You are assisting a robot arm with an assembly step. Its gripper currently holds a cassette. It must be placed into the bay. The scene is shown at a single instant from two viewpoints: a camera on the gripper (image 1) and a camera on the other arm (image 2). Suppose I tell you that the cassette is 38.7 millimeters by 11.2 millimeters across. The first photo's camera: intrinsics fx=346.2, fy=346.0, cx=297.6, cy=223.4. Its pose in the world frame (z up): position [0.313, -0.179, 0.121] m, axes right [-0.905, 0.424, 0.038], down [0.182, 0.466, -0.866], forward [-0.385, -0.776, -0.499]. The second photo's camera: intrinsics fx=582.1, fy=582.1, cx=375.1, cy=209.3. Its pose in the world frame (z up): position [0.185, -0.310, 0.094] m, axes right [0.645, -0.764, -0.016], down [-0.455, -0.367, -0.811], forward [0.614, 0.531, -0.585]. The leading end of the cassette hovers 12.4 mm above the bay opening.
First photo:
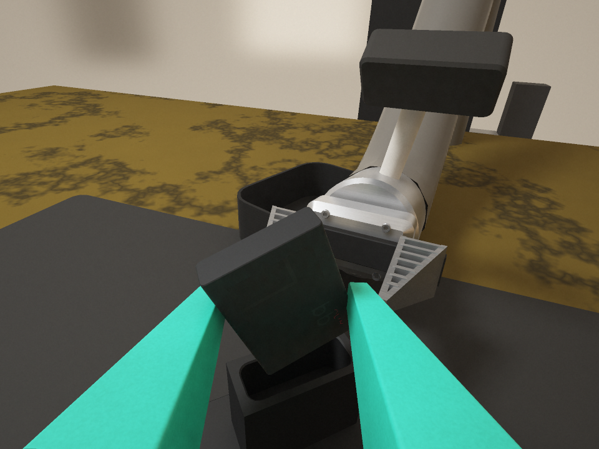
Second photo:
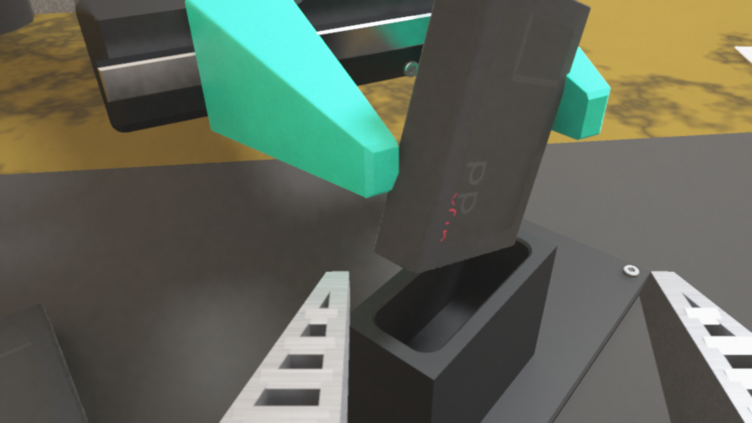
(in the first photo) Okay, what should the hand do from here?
Tilt the cassette's tail end 19 degrees right and 11 degrees farther from the camera, pivoting on its bottom. Roll it 4 degrees counterclockwise, as seen from its tail end. Shift the cassette 3.7 mm left and 2.1 mm closer to the camera. Then push it straight in.
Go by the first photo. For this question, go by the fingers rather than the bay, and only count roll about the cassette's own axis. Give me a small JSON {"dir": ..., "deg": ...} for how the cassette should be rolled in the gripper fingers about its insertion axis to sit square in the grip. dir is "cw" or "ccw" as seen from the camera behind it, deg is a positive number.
{"dir": "cw", "deg": 23}
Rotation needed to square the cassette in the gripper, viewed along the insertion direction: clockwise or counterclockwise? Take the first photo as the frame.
Clockwise
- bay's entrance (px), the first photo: (297, 364)
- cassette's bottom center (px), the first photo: (308, 338)
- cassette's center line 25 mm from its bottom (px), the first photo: (287, 300)
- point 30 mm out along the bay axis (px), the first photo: (300, 308)
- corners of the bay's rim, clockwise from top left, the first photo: (238, 366), (334, 332), (355, 361), (251, 402)
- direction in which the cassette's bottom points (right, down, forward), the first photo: [0.30, 0.73, 0.61]
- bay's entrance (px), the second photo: (457, 280)
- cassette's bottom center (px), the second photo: (450, 247)
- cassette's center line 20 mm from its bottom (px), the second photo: (476, 156)
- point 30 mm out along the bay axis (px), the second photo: (467, 167)
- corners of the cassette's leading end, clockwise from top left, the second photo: (369, 250), (476, 226), (516, 245), (414, 275)
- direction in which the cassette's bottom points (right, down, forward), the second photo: [-0.22, 0.92, 0.31]
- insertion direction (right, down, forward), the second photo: [0.02, 0.81, 0.58]
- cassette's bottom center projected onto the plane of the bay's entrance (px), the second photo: (446, 290)
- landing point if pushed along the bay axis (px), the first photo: (306, 360)
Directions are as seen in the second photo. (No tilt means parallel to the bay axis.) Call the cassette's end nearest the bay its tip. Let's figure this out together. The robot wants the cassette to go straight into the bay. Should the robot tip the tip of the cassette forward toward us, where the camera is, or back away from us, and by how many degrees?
Back away from us, 19 degrees.
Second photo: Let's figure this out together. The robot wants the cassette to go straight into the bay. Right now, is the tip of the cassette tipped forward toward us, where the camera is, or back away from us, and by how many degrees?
Forward toward us, 19 degrees.
